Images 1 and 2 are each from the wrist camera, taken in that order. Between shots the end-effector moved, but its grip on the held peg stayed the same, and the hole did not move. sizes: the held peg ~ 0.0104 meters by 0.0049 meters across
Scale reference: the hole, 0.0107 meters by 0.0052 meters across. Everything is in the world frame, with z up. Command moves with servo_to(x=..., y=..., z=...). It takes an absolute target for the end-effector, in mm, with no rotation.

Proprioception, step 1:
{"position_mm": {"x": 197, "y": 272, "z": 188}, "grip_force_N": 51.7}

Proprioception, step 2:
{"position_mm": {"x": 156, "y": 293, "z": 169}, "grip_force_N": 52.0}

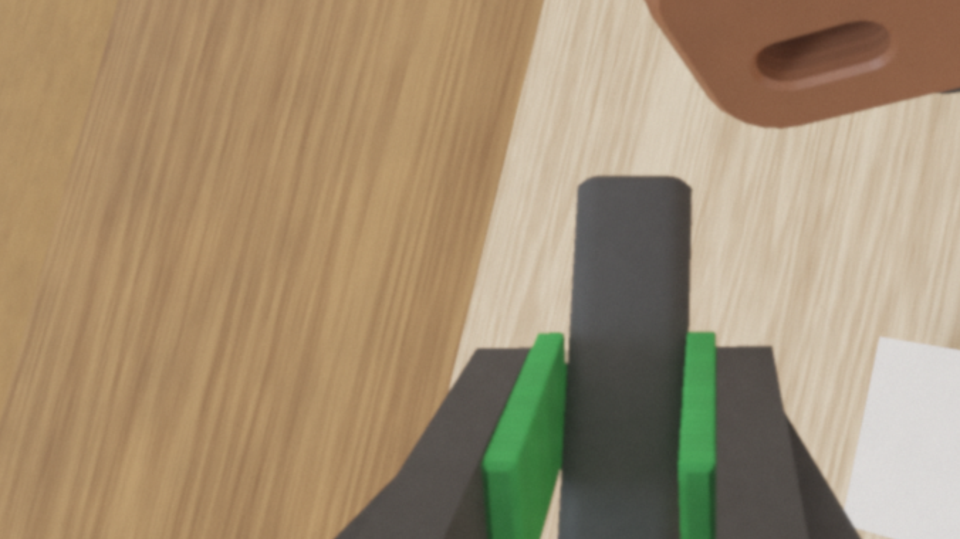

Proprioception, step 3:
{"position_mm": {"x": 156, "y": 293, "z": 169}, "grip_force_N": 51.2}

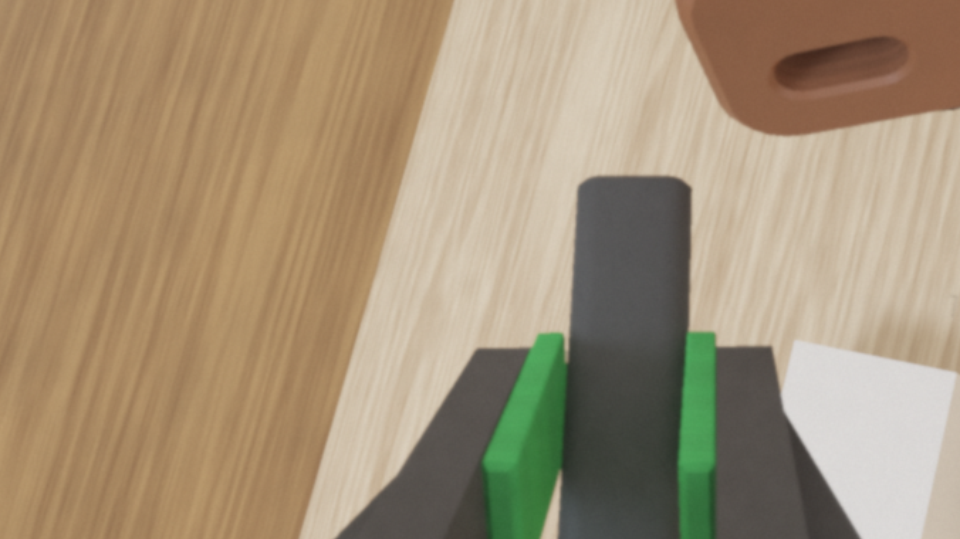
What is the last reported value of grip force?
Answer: 51.2 N

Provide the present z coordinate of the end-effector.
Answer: 169 mm

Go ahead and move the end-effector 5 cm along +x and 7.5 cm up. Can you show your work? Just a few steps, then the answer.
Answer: Now at {"x": 156, "y": 293, "z": 169}
Move by {"x": 50, "y": 0, "z": 75}
x: 156 + 50 = 206
y: 293 + 0 = 293
z: 169 + 75 = 244
Final answer: servo_to(x=206, y=293, z=244)
